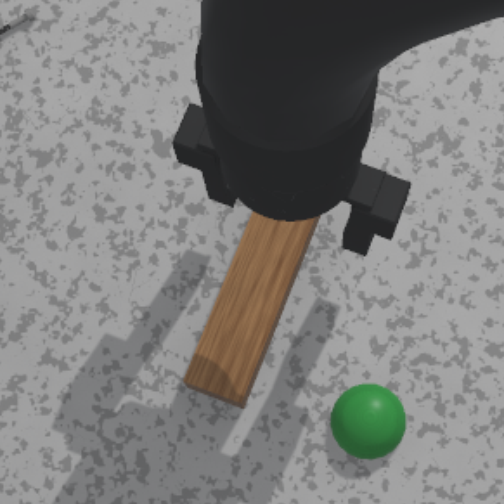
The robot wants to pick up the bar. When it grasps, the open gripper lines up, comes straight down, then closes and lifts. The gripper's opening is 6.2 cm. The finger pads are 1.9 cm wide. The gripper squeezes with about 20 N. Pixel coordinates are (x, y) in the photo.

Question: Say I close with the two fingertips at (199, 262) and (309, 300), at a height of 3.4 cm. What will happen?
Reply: The fingers miss it, and close on air.
